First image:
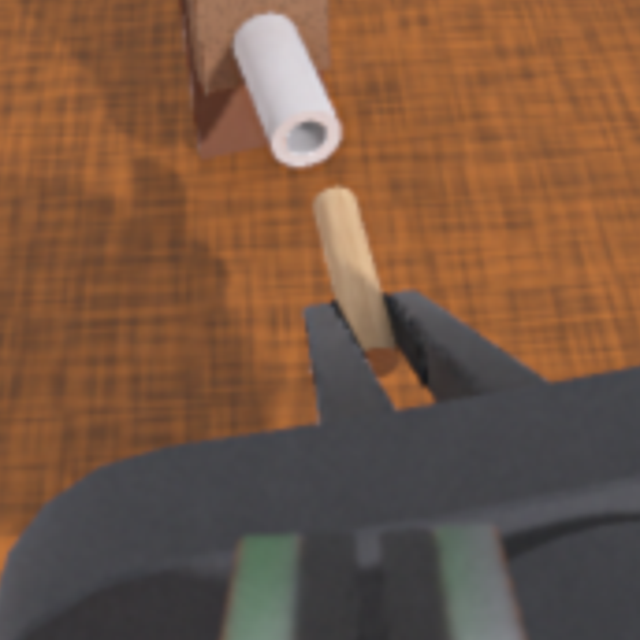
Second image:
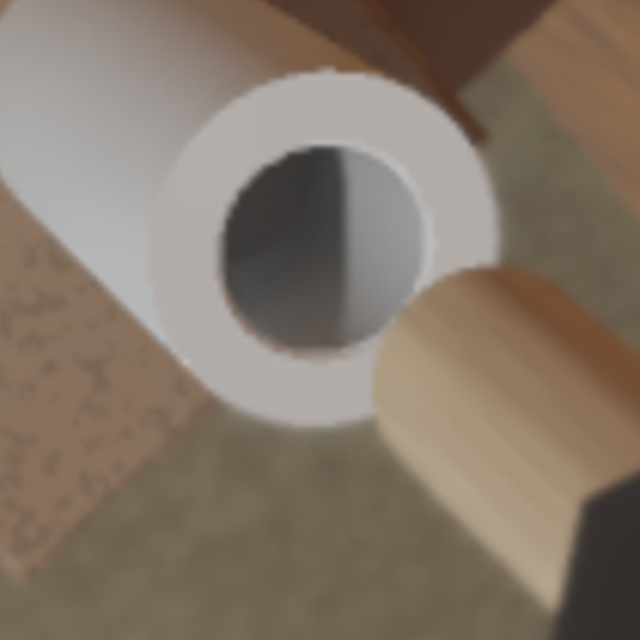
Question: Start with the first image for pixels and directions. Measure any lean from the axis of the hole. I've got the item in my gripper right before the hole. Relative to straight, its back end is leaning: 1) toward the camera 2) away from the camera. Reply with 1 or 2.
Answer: 1
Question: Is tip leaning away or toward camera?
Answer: away
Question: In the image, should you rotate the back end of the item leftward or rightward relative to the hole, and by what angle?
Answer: Rightward, 6°
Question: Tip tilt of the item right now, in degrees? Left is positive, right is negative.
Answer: -6°
